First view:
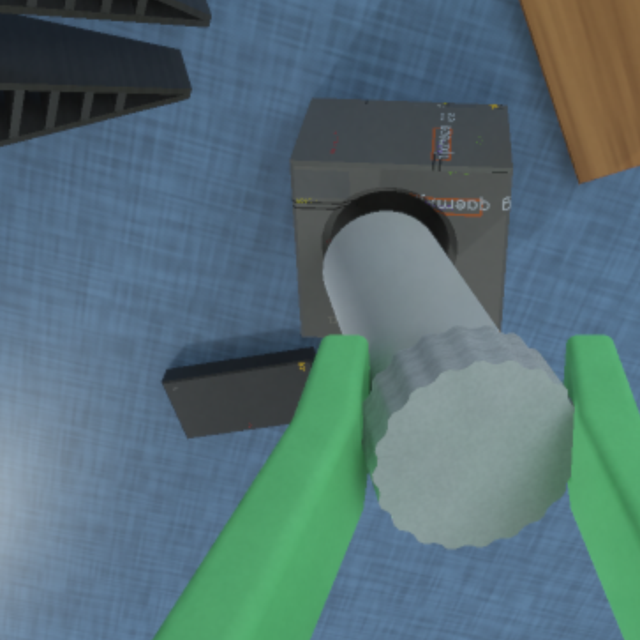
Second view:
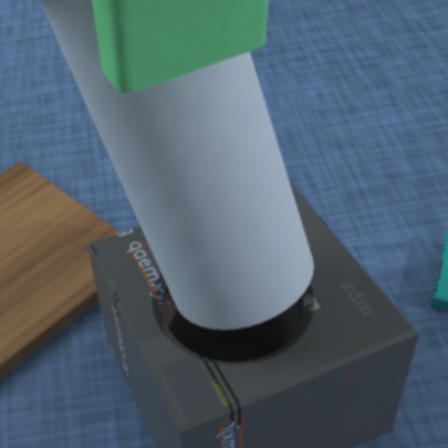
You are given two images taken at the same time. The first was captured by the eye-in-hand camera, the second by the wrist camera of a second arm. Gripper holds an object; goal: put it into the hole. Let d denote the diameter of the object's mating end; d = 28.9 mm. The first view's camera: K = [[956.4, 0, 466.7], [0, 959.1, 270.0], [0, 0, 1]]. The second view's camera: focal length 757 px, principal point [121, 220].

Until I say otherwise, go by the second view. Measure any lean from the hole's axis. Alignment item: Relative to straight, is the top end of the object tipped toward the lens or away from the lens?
The top end is tipped 9° away from the lens.
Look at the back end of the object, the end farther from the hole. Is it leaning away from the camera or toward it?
Away
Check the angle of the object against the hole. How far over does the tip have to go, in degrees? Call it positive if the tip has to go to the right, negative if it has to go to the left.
-16°
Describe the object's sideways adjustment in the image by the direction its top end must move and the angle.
Right, 16°
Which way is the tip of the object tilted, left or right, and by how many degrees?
Right, 16 degrees
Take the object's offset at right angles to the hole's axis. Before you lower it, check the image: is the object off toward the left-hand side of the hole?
No
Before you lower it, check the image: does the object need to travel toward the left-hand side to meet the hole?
Yes
